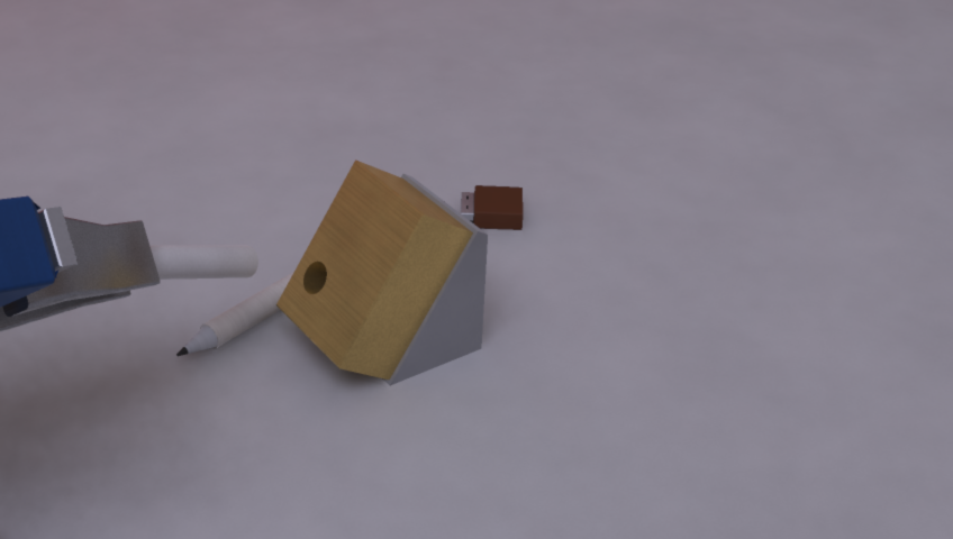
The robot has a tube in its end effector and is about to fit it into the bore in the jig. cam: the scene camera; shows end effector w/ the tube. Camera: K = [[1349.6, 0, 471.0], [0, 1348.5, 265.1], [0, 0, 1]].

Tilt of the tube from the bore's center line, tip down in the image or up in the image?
Up
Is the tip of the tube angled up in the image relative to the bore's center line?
Yes
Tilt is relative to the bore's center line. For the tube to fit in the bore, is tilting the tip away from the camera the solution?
No
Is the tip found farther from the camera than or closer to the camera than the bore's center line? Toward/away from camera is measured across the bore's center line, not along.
Farther
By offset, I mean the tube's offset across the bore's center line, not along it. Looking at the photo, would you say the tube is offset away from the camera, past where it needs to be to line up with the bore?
Yes
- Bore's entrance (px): (315, 277)
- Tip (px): (247, 261)
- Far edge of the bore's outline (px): (304, 274)
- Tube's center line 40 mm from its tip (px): (161, 262)
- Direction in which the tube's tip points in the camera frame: [0.61, -0.01, 0.79]
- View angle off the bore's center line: 49°
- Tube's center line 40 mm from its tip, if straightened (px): (159, 236)
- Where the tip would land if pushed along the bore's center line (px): (309, 279)
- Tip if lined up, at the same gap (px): (252, 259)
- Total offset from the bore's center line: 3.0 mm
